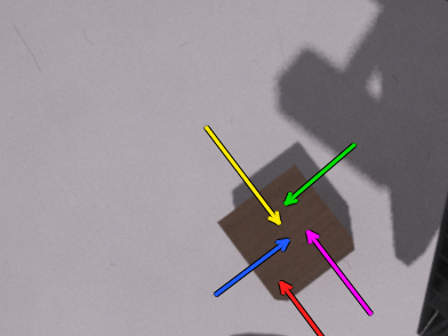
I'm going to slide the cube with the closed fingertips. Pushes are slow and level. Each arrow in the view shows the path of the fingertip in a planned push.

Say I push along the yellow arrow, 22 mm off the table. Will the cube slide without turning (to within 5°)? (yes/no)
yes
